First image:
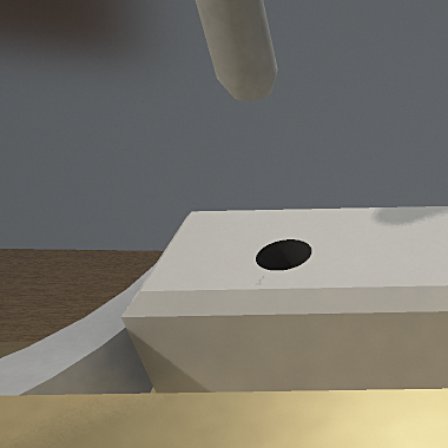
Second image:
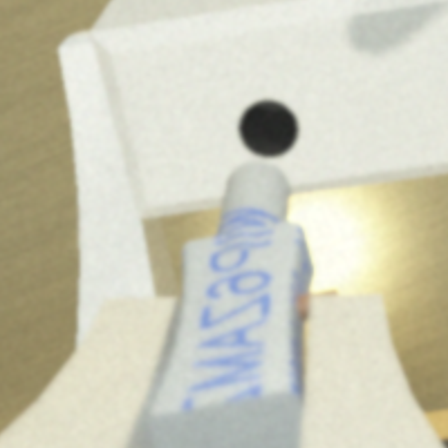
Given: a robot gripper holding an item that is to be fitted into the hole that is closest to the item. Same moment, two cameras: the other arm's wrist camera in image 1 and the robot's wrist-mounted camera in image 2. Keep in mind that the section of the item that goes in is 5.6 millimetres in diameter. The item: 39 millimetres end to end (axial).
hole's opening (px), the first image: [284, 254]
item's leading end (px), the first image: [252, 92]
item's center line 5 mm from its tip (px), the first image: [239, 39]
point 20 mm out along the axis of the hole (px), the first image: [240, 74]
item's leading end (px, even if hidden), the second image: [259, 182]
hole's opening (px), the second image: [268, 129]
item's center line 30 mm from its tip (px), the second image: [237, 363]
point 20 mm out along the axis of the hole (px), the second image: [257, 206]
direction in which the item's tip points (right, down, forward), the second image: [-0.01, -0.51, 0.86]
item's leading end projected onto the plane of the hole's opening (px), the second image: [268, 116]
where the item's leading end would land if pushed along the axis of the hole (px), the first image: [288, 247]

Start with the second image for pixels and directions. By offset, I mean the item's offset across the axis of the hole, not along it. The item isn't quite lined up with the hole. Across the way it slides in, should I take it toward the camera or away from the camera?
away

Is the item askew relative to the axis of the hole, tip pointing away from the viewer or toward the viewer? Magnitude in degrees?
toward, 1°

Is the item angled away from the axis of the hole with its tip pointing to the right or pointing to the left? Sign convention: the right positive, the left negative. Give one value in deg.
-1

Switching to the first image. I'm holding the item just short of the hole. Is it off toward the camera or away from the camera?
It's off away from the camera.

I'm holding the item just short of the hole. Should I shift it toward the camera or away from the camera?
I should shift it toward the camera.
